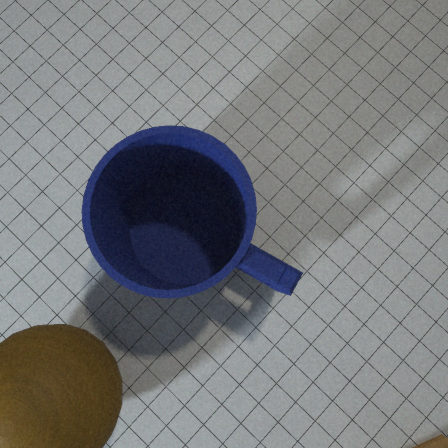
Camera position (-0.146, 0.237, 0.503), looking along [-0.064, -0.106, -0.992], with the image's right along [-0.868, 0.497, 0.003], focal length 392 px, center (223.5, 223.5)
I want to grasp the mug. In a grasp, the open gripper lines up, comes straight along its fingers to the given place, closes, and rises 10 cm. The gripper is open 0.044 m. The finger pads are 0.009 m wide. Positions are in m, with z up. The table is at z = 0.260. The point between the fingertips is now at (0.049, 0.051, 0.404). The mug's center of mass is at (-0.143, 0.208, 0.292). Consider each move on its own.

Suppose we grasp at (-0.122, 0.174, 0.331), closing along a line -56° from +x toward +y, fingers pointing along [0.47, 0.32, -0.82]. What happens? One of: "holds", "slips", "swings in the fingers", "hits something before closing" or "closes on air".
holds

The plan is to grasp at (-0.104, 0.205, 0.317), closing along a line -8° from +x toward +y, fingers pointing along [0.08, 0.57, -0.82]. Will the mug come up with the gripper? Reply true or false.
true

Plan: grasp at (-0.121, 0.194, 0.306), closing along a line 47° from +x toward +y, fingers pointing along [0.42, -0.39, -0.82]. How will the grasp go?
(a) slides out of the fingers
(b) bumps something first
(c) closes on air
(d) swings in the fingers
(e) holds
b

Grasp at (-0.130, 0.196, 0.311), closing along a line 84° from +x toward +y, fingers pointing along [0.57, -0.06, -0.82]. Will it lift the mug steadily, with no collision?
No

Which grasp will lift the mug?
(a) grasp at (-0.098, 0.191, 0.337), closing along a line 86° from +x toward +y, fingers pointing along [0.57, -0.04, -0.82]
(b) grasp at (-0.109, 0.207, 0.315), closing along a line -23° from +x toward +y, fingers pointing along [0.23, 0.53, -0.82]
(b)

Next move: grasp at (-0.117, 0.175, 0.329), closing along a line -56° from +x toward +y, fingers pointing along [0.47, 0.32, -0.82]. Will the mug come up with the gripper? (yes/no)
yes

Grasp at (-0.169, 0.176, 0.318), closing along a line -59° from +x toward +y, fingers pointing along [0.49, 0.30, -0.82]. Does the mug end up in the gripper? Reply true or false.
false

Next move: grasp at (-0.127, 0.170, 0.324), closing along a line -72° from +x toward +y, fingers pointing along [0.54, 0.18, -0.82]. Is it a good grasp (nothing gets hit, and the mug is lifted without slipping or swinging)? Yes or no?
Yes

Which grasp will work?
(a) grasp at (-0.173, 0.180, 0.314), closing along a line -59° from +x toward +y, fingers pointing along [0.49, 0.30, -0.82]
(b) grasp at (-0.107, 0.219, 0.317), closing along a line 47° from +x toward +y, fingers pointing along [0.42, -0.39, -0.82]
(b)
